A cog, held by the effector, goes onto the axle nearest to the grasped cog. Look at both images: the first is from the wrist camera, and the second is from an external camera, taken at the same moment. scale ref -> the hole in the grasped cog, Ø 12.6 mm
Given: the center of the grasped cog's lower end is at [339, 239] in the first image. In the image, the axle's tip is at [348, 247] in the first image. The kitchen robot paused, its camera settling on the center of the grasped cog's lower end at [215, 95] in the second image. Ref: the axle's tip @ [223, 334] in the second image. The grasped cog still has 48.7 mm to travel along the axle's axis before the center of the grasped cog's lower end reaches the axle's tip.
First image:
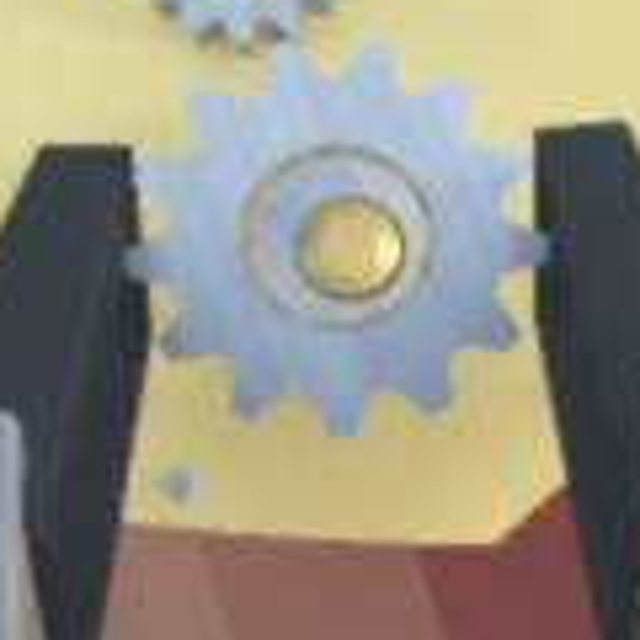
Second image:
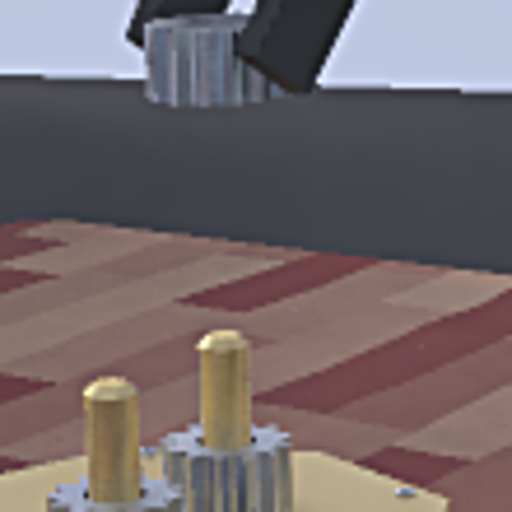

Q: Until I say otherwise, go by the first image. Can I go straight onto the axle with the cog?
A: Yes. It's lined up and straight, so push it straight on.
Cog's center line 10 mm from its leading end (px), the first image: [336, 238]
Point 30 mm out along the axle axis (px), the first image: [343, 245]
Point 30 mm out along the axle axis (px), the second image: [219, 189]
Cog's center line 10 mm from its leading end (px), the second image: [213, 44]
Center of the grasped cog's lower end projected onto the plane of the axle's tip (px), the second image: [222, 334]
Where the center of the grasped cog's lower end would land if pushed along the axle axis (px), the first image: [348, 245]
